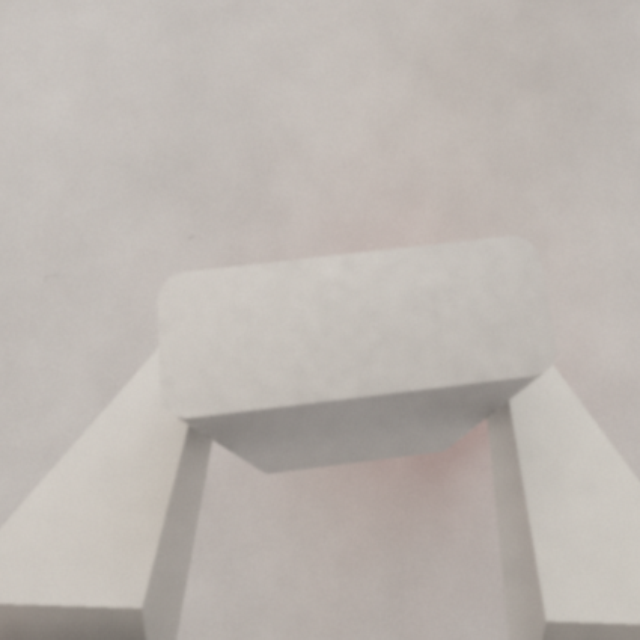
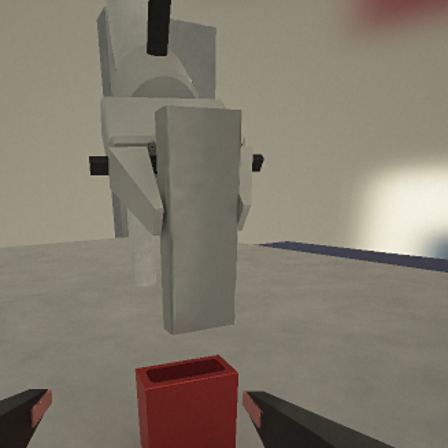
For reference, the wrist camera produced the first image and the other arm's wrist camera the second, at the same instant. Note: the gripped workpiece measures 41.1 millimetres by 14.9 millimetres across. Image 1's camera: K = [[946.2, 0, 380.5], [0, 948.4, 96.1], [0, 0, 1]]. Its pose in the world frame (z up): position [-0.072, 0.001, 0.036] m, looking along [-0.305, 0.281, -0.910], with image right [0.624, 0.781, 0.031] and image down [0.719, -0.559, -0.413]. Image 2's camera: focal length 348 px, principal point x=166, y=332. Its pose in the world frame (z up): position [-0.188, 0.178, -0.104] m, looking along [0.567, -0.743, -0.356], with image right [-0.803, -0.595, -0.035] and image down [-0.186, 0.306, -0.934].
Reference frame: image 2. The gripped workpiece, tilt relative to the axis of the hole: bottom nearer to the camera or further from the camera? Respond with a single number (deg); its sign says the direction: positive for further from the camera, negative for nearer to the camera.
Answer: 0
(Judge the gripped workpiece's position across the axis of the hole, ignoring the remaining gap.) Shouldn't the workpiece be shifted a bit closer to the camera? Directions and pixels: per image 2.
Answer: Yes
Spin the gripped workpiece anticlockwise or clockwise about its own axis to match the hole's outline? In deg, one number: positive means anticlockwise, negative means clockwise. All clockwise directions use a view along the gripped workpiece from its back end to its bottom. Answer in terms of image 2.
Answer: -5
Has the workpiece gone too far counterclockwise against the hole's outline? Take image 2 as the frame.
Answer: Yes
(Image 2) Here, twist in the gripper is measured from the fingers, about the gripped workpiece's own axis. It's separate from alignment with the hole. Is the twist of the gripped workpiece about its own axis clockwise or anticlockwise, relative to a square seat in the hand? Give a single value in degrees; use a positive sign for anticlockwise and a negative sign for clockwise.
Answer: 9
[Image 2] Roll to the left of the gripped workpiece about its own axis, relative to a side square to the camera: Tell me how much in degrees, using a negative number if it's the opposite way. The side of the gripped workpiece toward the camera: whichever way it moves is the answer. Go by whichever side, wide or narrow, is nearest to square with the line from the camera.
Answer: -27
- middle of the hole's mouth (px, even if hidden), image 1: x=421, y=329
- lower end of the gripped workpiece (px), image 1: x=352, y=424
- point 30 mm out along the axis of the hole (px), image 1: x=431, y=302
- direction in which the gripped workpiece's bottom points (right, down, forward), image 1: [-0.03, 0.41, 0.91]
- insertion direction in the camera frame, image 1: [-0.03, 0.41, 0.91]
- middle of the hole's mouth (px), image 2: x=185, y=370
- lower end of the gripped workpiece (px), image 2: x=199, y=325
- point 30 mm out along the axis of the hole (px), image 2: x=184, y=316
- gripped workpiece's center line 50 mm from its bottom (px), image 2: x=199, y=238
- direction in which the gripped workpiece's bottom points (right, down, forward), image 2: [0.04, 0.93, 0.36]
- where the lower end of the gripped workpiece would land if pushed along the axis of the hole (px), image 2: x=199, y=350
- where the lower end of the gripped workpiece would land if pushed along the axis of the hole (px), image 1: x=352, y=431
